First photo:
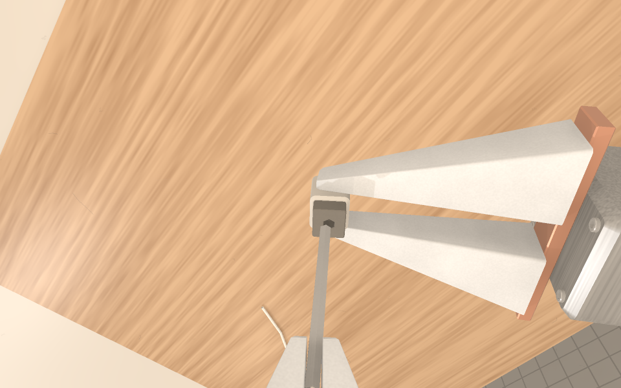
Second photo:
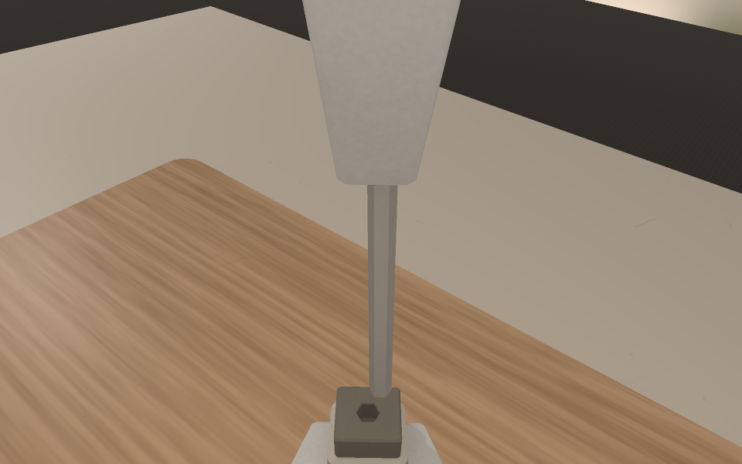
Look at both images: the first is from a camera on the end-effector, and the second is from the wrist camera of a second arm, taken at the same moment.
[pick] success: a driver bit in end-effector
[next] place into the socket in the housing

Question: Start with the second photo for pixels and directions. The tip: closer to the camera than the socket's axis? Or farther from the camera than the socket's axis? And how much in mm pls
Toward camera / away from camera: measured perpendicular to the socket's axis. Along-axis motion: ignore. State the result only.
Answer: Farther, 1.3 mm

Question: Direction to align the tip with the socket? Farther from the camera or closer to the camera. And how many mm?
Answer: Closer, 1.3 mm

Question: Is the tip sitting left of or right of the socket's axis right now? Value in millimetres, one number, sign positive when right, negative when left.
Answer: 2.4

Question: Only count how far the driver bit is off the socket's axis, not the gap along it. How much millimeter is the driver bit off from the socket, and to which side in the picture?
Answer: 2.4 mm to the right

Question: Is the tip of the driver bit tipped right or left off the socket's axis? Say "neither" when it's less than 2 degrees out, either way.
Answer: neither

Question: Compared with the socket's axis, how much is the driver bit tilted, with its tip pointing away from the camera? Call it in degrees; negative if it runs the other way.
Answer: -1.2

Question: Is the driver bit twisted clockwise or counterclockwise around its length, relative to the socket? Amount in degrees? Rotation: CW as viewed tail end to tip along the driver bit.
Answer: Clockwise, 3.6 degrees
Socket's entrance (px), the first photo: (328, 224)
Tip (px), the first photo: (325, 228)
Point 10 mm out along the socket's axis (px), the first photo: (328, 240)
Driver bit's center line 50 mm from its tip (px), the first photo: (316, 337)
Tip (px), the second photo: (380, 390)
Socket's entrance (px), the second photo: (368, 412)
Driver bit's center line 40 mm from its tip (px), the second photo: (381, 232)
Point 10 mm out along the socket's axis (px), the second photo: (368, 383)
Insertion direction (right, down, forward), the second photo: [-0.01, 0.78, 0.63]
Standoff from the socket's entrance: 5.9 mm
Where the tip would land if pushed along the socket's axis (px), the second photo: (379, 407)
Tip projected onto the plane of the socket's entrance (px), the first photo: (325, 219)
